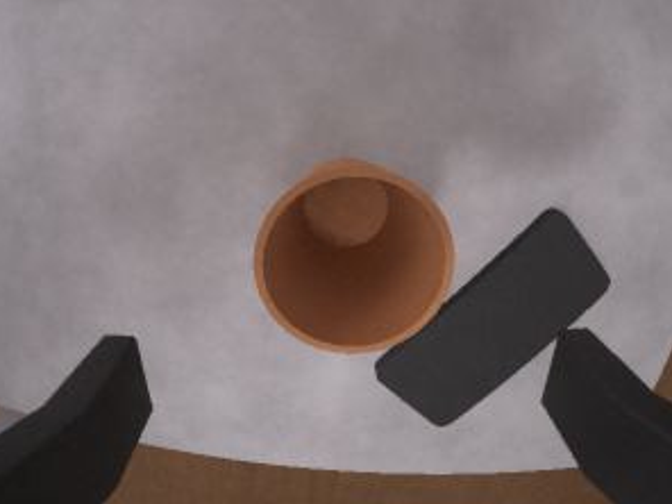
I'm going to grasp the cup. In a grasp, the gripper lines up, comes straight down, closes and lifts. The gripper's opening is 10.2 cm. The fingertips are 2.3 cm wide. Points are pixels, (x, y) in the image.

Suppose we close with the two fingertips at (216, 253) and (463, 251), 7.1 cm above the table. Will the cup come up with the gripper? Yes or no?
Yes
